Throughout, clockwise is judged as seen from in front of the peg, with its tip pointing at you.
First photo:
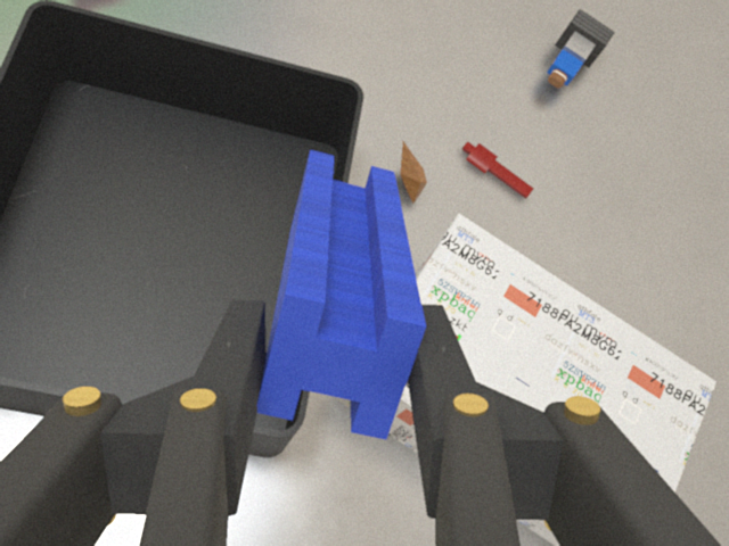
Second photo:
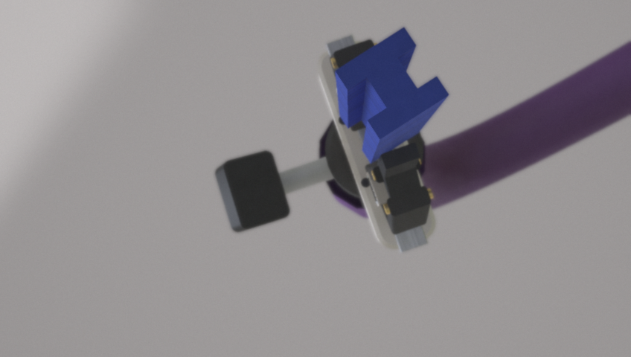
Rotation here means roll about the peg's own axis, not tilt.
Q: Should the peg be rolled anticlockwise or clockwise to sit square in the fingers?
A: clockwise
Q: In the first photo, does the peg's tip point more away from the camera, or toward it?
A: away
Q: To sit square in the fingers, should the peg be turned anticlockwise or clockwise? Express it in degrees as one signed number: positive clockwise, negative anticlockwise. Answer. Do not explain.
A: 13
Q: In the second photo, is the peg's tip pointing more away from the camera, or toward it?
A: toward
